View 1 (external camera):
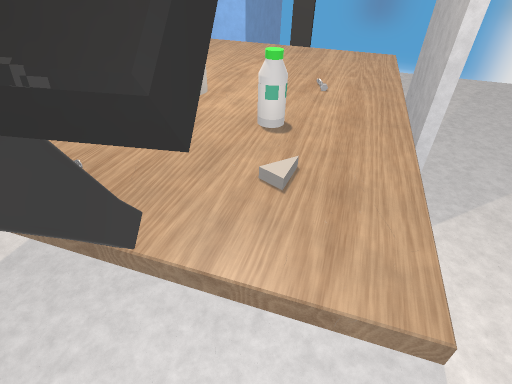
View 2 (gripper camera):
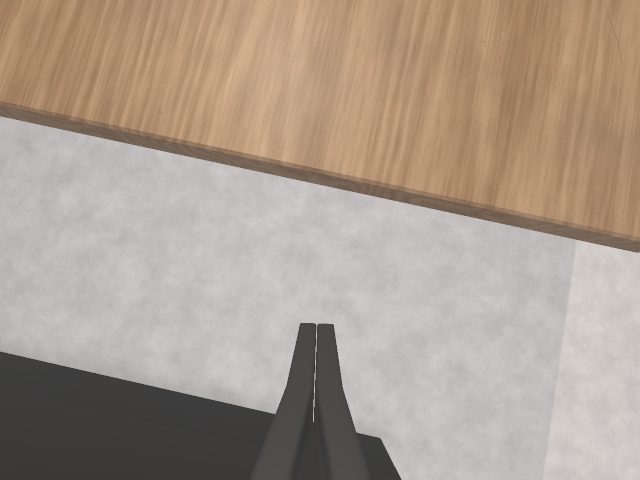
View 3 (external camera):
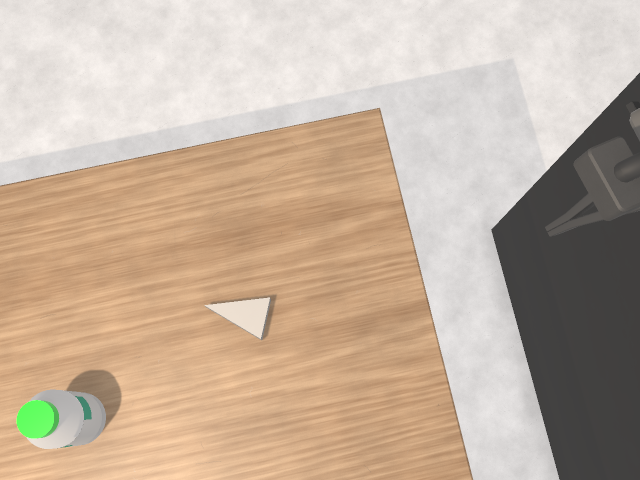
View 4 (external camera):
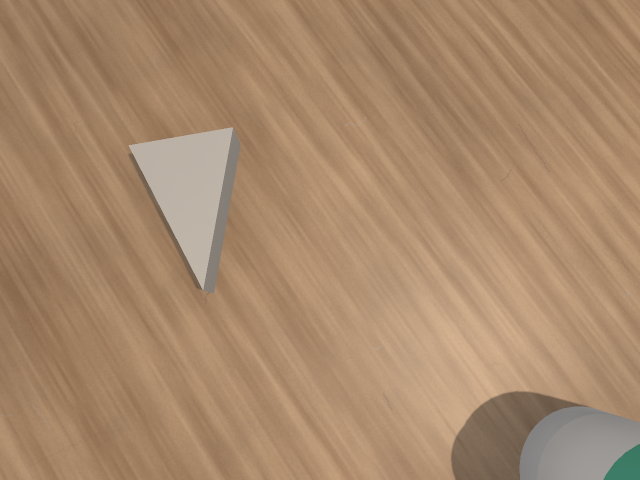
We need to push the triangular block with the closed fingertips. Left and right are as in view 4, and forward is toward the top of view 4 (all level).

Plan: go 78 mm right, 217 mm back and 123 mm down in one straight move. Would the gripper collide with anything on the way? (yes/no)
no
